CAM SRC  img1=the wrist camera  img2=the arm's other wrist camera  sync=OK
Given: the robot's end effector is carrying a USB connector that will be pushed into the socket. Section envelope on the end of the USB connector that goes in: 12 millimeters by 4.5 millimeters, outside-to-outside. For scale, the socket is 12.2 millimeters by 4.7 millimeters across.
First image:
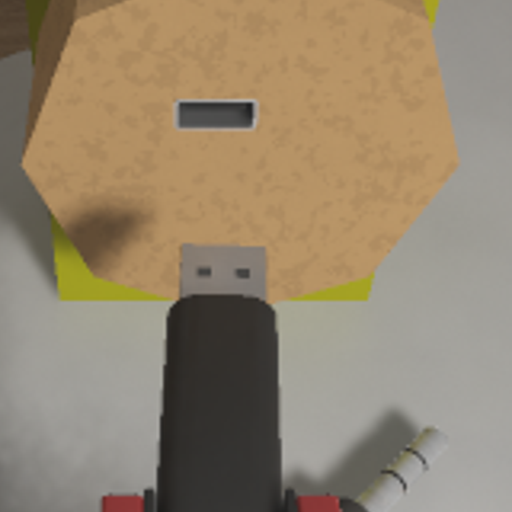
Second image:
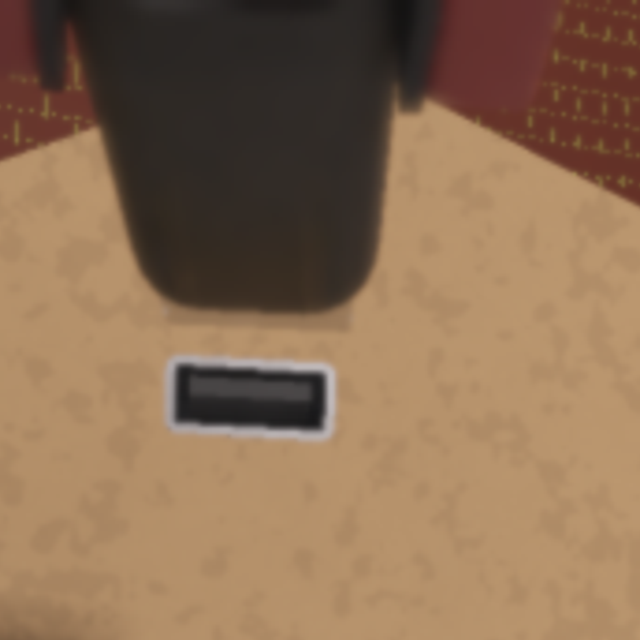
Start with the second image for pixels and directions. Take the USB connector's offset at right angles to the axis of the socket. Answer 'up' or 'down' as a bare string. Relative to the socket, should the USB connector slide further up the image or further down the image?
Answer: up
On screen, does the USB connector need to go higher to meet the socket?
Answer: Yes
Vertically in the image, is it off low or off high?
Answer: Low
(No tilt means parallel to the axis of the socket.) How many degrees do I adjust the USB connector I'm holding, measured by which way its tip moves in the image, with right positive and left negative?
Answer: -3°
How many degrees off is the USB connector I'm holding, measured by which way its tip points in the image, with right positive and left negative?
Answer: 3°
